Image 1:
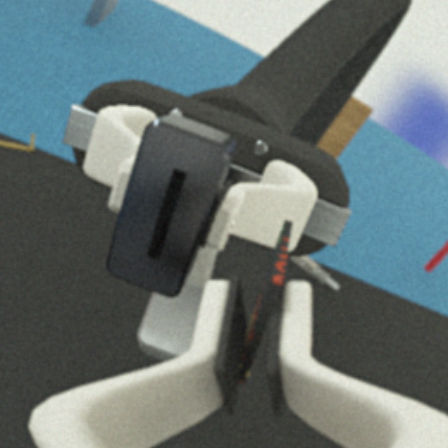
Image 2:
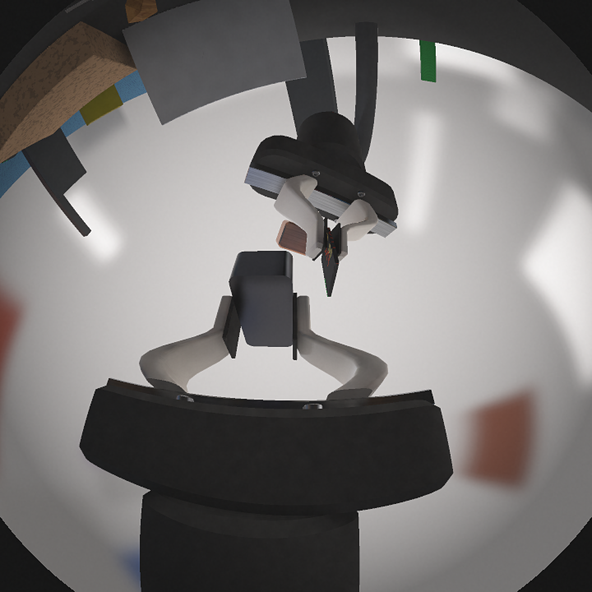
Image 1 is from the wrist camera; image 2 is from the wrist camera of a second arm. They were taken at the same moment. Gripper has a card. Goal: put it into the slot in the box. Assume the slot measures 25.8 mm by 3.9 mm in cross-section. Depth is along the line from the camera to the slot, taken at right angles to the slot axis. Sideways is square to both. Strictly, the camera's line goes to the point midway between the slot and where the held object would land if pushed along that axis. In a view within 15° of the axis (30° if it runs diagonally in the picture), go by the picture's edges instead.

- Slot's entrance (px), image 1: [165, 215]
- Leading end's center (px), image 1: [273, 264]
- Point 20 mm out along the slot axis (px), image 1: [142, 242]
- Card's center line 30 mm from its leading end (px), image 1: [257, 330]
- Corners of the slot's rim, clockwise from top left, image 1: [173, 167], [187, 172], [159, 260], [146, 255]
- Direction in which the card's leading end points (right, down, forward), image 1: [0.00, -0.44, 0.90]
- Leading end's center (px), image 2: [333, 281]
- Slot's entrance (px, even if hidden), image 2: [271, 291]
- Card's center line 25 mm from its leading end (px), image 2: [326, 250]
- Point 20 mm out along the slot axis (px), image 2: [274, 264]
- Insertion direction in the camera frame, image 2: [0.00, 0.72, -0.70]
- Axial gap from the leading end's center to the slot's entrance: 9 mm
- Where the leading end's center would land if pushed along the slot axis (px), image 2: [335, 293]
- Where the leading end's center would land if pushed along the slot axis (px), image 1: [275, 250]

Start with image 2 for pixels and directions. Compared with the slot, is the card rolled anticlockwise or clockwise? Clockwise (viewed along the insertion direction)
Anticlockwise

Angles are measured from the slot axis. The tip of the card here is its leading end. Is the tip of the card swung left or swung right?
It's swung right.

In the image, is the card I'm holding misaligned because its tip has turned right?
Yes

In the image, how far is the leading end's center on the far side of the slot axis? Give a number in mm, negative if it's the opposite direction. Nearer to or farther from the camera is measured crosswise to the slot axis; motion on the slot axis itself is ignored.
+3

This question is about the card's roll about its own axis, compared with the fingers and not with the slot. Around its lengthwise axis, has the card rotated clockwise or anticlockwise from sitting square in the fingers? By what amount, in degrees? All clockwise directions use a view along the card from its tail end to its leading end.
Clockwise, 19.9°

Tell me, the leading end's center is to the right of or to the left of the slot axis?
Right

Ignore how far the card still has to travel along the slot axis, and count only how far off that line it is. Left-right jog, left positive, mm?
30 mm
